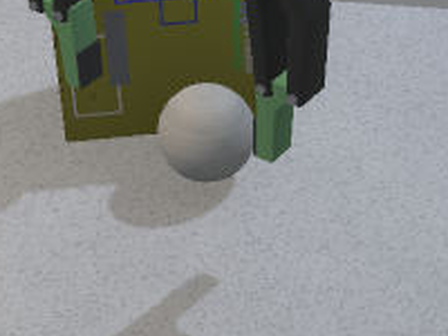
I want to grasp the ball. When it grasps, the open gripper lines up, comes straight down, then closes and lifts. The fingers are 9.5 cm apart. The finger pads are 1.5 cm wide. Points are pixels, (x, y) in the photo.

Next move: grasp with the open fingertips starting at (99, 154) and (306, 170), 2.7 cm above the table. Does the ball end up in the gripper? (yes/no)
no
